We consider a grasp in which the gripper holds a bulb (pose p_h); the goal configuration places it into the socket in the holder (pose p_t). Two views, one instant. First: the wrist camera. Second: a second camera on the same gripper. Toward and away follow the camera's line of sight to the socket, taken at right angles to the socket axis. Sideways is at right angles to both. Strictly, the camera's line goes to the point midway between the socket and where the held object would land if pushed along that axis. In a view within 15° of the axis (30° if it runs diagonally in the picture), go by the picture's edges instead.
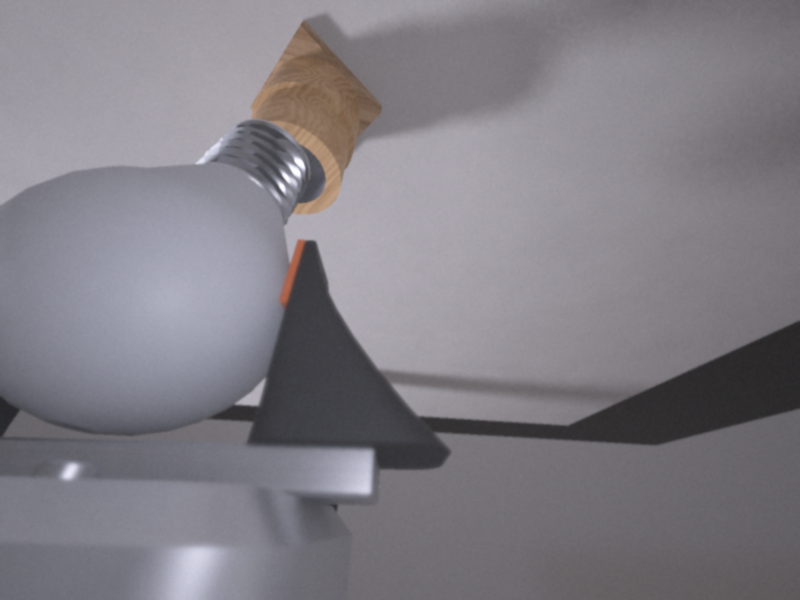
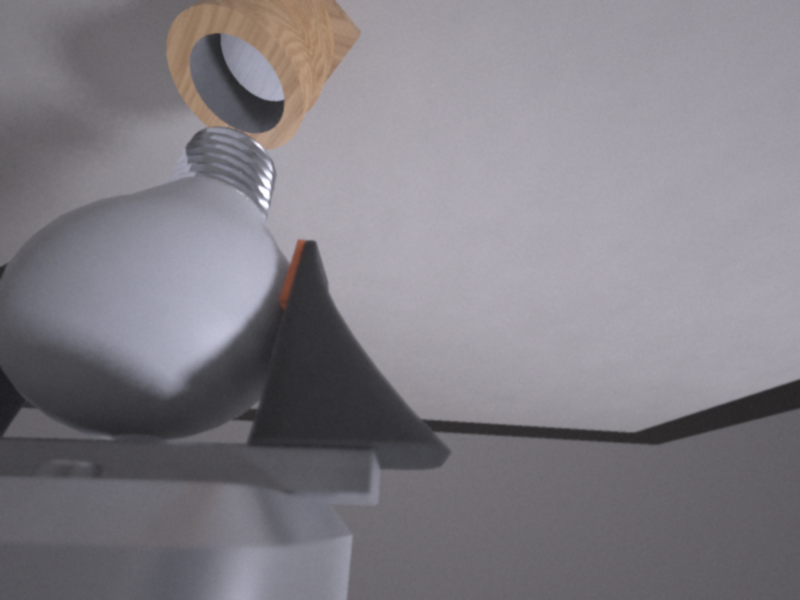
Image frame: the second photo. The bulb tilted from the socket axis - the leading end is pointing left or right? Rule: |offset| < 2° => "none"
Left

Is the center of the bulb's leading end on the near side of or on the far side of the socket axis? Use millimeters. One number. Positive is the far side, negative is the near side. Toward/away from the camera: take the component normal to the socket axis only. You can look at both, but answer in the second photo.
12

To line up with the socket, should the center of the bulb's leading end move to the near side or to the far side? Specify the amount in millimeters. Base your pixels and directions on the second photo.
Near side, 12 mm
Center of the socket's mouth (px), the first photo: (290, 173)
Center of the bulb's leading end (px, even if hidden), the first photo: (272, 159)
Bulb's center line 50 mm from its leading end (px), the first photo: (185, 275)
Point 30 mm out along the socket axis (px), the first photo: (269, 225)
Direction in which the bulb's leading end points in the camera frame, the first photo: [0.14, -0.78, 0.61]
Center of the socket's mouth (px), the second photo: (239, 89)
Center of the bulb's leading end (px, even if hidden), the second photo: (234, 164)
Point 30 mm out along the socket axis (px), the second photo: (201, 137)
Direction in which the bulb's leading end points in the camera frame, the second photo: [-0.09, -0.83, 0.55]
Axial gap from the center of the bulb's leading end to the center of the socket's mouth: 17 mm
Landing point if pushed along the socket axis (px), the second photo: (250, 138)
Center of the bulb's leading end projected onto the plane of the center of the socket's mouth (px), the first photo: (284, 133)

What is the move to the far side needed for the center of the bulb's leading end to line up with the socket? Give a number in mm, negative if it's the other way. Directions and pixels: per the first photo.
14

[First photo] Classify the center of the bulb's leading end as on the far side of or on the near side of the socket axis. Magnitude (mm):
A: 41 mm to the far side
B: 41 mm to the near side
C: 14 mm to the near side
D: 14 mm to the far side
C
